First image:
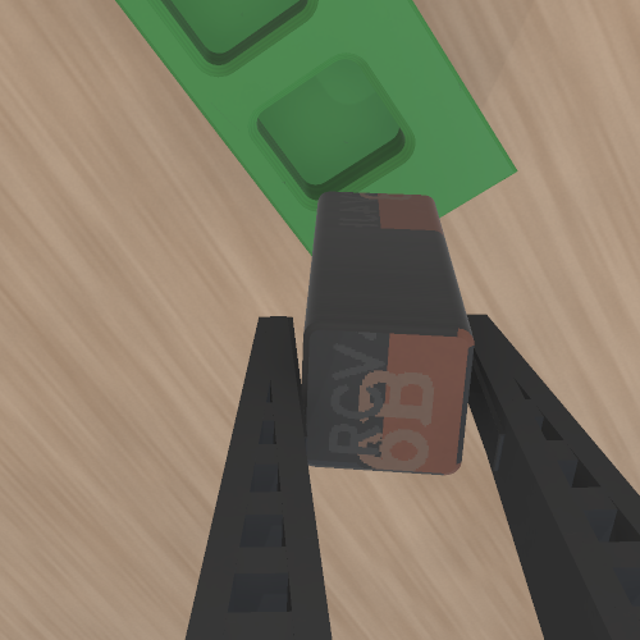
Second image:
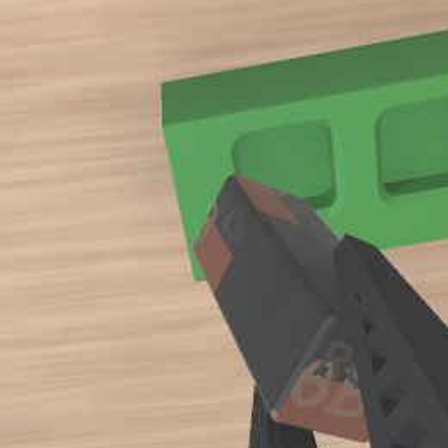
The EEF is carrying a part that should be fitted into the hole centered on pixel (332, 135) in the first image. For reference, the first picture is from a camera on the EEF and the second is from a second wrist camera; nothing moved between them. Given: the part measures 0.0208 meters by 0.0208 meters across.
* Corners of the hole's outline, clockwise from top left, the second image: (236, 140), (331, 123), (339, 209), (249, 224)
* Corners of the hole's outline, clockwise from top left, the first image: (249, 122), (350, 54), (413, 148), (315, 210)
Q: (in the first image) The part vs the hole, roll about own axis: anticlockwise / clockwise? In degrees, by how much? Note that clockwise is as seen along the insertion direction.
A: 36° clockwise
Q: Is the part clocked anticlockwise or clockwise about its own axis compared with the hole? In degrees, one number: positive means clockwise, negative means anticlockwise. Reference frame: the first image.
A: 36
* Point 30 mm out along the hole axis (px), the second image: (309, 232)
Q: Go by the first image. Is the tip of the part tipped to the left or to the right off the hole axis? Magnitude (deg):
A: 4° right
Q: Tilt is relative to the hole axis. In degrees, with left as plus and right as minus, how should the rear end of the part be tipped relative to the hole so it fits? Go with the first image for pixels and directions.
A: -4°
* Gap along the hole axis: 26.2 mm
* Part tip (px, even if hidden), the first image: (373, 247)
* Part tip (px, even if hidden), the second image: (249, 226)
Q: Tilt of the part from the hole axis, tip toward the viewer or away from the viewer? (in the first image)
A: Away
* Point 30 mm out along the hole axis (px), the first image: (347, 199)
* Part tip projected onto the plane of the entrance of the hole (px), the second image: (238, 178)
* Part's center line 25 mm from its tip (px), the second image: (285, 281)
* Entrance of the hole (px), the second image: (289, 175)
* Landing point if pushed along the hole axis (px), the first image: (357, 187)
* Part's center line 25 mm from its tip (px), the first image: (377, 299)
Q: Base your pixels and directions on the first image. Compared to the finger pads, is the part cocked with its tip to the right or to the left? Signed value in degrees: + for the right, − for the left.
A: 7
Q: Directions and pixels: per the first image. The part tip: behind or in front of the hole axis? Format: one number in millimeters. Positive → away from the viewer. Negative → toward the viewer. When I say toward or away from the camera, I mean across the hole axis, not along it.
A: 12.5
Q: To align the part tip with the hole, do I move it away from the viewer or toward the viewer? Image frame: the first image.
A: Toward
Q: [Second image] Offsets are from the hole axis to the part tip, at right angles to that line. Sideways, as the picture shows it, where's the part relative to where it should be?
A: Too far left
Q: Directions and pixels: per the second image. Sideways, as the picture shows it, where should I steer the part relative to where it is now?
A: Further right
